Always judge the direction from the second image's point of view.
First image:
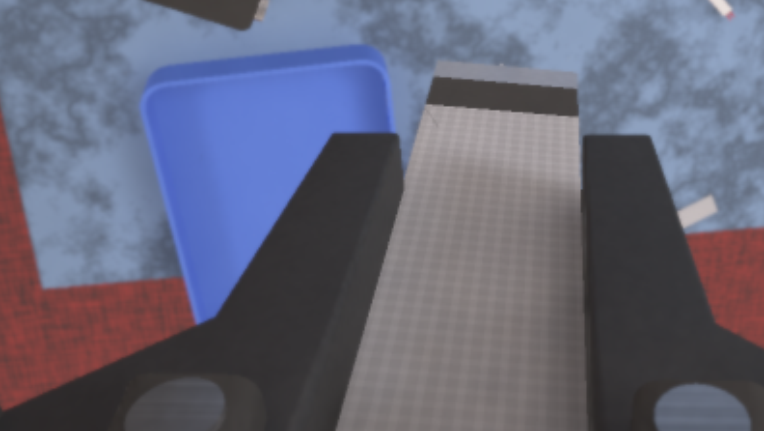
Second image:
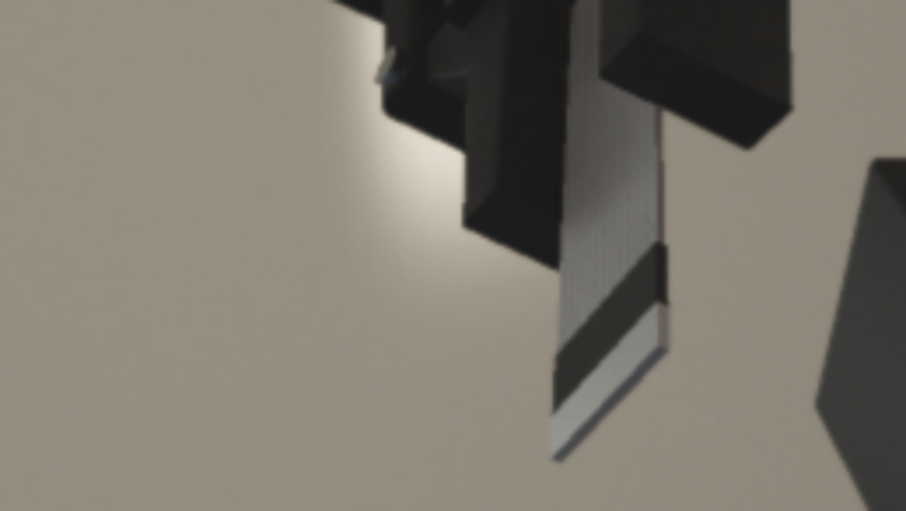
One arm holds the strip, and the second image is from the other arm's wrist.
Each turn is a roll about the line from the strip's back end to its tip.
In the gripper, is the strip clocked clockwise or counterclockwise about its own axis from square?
Counterclockwise
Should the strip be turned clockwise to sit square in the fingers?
Yes
